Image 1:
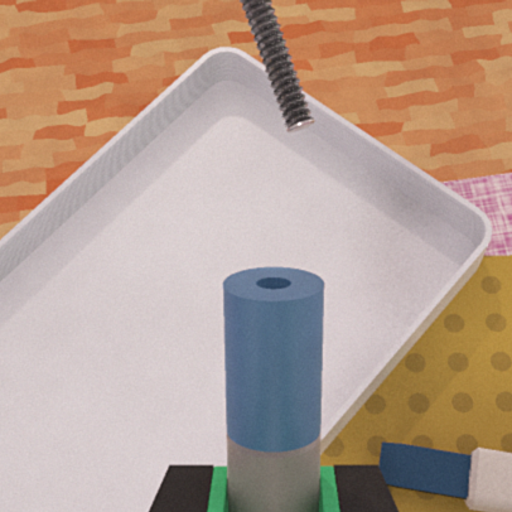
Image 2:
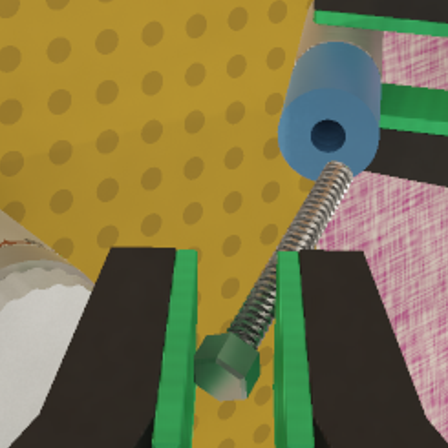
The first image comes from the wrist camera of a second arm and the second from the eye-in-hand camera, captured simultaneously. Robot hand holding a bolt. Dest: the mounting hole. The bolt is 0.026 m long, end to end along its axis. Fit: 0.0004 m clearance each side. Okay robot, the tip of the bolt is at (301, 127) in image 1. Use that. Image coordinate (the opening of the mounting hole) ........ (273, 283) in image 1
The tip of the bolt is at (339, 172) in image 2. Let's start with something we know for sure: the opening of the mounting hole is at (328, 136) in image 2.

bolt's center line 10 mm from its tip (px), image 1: (265, 28)
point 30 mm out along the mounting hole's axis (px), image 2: (309, 259)
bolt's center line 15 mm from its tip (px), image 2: (275, 283)
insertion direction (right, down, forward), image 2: [0.08, -0.30, 0.95]
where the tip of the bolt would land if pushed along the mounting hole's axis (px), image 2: (346, 113)
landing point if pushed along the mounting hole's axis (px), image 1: (299, 288)
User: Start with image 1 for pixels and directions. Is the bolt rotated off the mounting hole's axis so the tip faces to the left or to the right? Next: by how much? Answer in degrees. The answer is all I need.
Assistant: right, 20.4°
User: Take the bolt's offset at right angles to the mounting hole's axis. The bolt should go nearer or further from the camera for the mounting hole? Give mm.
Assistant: Further, 1.7 mm.
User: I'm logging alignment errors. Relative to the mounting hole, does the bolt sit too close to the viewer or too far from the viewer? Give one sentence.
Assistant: It sits too close to the viewer.
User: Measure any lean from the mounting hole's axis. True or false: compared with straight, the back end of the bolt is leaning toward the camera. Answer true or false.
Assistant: false
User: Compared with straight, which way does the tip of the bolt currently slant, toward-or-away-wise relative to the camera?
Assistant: Toward the camera
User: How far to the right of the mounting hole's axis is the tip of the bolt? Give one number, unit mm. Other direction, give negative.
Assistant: 2.7
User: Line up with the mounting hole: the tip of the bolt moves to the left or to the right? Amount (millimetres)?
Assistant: left, 2.7 mm
